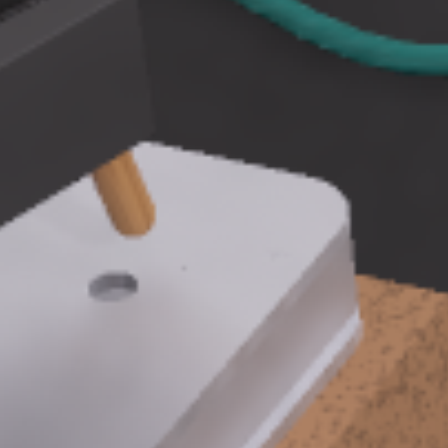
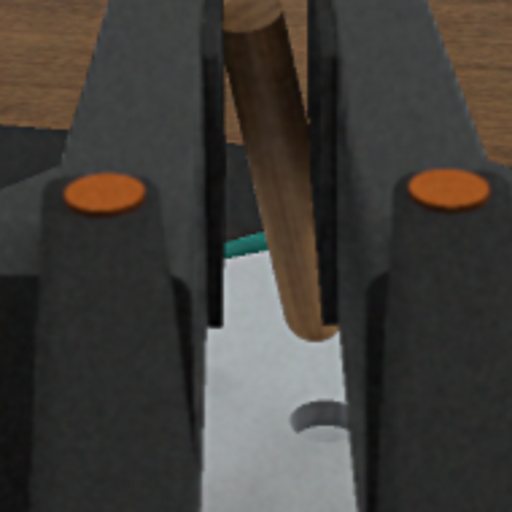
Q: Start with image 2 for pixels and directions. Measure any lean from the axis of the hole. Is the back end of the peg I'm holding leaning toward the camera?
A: Yes.

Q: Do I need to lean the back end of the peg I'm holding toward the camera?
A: No.

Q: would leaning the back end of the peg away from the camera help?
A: yes

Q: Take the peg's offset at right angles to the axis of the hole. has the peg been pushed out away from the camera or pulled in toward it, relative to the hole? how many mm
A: pushed out away from the camera, 5.7 mm

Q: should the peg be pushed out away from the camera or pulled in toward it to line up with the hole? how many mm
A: pulled in toward the camera, 5.7 mm

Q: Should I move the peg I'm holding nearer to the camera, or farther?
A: I should move it nearer.

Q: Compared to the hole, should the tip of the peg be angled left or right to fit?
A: Left.

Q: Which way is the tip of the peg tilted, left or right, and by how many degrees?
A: Right, 10 degrees

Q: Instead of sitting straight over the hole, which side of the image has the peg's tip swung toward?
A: Right
